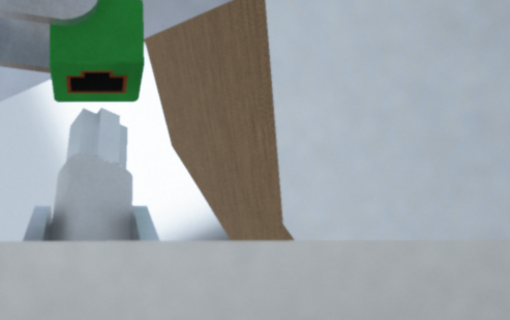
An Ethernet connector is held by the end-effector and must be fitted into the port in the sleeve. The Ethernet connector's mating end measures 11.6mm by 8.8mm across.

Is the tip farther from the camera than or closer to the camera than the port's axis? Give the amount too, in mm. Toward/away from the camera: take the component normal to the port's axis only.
1 mm closer

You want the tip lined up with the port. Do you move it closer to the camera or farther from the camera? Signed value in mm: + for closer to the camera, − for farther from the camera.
-1
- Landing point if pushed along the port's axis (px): (98, 81)

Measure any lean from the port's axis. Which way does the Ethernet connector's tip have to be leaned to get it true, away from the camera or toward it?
Toward

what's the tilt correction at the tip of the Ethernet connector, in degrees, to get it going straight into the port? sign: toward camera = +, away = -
+23°
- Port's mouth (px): (96, 84)

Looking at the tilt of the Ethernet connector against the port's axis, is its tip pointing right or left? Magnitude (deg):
3° right

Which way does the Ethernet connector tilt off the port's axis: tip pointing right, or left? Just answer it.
Right
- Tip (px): (99, 125)
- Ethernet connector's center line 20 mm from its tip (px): (94, 193)
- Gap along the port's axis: 11 mm
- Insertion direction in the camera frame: [-0.01, -0.97, 0.25]
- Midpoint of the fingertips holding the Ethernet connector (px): (91, 229)

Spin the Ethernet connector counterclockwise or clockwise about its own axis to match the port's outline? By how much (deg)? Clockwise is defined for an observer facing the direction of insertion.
28° counterclockwise
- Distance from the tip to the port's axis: 2 mm
